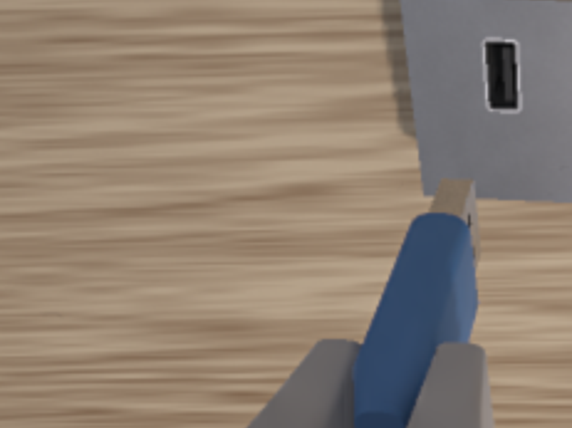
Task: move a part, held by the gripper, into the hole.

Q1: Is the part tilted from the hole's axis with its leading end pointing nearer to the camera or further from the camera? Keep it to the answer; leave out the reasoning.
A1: Further

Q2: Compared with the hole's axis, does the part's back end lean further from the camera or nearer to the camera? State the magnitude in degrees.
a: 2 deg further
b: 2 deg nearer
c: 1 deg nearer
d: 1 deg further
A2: b
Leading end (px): [461, 216]
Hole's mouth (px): [502, 76]
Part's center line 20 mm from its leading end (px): [433, 301]
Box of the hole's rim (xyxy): [484, 40, 519, 110]
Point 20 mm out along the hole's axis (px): [485, 136]
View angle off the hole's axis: 28 deg
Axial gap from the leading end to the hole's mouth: 42 mm
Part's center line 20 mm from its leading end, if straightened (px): [435, 307]
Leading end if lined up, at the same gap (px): [462, 215]
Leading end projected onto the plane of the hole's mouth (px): [501, 76]
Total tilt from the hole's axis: 3 deg
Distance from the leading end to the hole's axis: 0 mm
